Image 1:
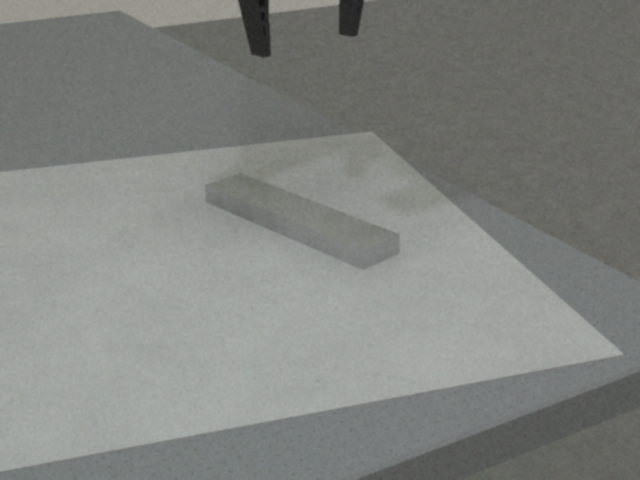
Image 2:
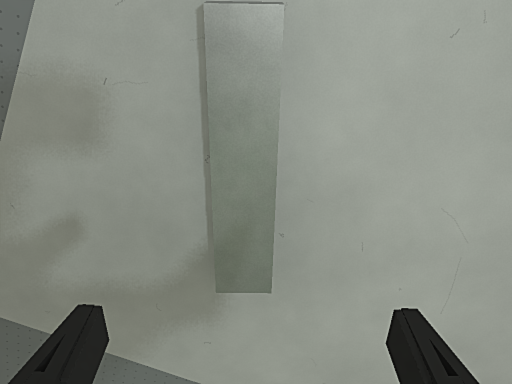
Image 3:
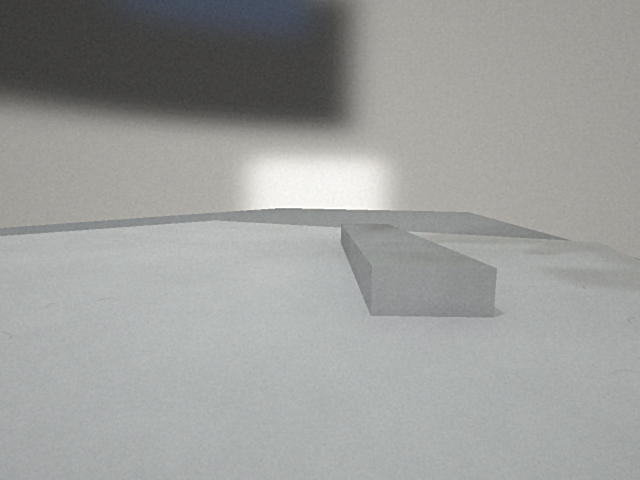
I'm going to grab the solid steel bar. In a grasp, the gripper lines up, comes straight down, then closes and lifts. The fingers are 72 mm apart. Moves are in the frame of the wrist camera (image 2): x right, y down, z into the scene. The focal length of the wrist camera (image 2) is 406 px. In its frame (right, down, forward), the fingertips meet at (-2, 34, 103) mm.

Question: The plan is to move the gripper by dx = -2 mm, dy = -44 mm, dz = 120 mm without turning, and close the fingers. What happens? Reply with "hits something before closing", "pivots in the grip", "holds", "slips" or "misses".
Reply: holds
